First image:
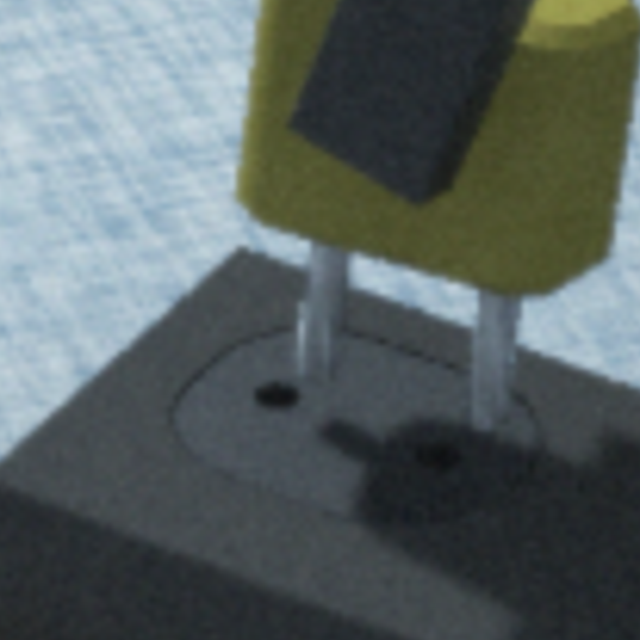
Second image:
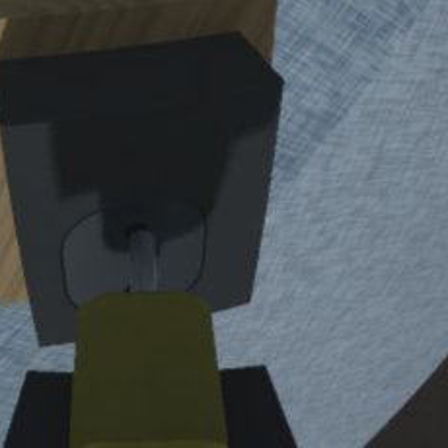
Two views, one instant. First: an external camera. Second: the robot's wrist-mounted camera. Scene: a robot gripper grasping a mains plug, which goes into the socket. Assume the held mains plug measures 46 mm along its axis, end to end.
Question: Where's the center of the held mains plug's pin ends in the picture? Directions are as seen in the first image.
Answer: (398, 401)
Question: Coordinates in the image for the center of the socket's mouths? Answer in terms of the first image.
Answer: (358, 426)
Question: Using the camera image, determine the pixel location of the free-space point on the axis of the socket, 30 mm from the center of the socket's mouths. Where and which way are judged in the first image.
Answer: (372, 184)
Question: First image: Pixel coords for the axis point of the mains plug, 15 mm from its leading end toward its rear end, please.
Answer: (417, 265)
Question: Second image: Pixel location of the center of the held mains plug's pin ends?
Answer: (143, 265)
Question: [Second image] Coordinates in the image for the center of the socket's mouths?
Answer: (135, 262)
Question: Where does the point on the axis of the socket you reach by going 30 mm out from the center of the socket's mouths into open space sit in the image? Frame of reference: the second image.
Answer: (184, 379)
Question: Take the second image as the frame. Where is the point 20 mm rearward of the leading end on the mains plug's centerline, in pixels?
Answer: (146, 352)
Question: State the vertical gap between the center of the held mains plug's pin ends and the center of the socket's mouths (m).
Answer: 0.005
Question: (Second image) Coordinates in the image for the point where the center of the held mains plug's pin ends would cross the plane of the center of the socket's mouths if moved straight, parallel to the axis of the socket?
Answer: (136, 248)
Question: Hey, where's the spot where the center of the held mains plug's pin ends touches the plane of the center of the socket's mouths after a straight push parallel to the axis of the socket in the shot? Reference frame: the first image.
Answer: (395, 441)
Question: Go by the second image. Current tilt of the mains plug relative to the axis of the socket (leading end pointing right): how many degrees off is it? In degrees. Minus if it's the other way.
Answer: 15
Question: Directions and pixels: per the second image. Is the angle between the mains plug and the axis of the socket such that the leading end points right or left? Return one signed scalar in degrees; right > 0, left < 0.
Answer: 15
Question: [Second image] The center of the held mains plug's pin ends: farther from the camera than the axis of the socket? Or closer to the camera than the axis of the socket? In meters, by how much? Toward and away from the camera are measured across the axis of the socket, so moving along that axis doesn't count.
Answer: 0.004 m closer
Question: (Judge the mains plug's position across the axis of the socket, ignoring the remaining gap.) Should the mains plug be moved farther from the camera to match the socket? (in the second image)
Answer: Yes
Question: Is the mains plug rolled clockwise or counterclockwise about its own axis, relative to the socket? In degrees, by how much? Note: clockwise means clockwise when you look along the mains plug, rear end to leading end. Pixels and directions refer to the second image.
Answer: 2° counterclockwise
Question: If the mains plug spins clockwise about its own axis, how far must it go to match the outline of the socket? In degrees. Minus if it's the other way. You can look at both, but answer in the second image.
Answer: 2
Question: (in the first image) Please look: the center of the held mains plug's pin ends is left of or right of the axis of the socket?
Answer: right
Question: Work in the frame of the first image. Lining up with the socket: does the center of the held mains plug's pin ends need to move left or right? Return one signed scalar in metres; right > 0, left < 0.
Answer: -0.004
